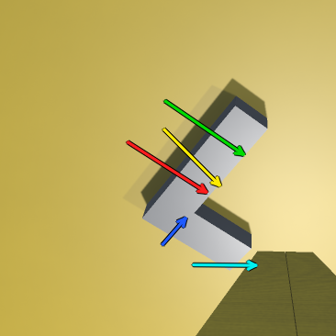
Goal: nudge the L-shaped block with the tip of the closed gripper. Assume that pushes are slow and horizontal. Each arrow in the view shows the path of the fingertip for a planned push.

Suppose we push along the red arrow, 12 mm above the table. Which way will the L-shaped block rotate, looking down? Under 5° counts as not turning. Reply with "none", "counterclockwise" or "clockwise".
none

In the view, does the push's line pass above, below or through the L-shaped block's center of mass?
Through it

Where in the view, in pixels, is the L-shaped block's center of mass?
[206, 191]

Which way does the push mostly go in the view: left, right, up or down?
right

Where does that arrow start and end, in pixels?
From [128, 142] to [206, 192]
